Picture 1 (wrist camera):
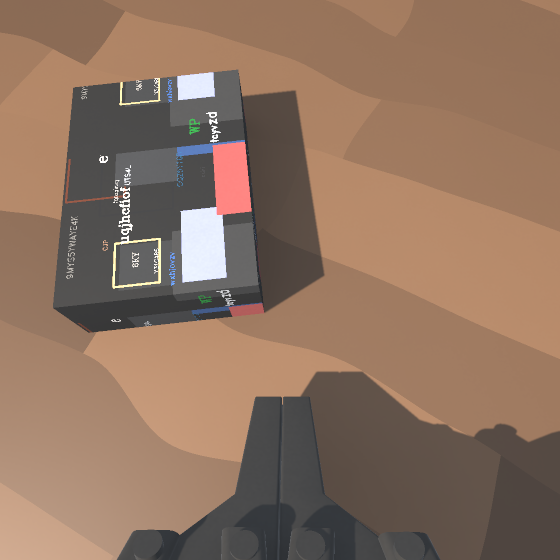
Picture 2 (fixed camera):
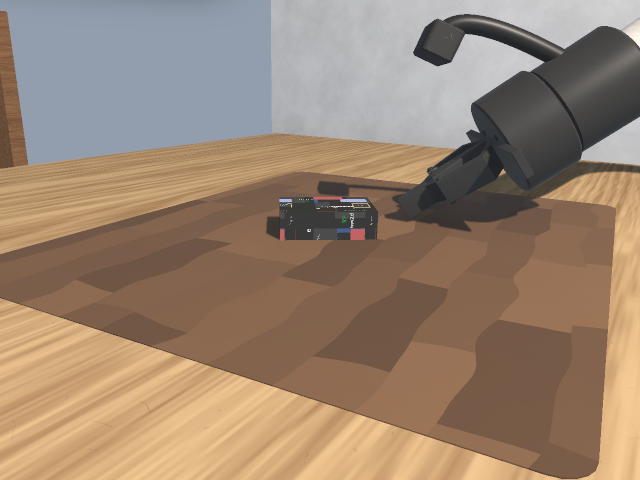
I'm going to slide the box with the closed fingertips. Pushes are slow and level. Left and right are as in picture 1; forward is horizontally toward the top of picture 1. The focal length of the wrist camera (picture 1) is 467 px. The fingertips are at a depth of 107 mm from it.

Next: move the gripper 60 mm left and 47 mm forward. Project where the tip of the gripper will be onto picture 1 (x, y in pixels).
(61, 242)

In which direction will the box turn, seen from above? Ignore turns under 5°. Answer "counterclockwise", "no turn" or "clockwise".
clockwise
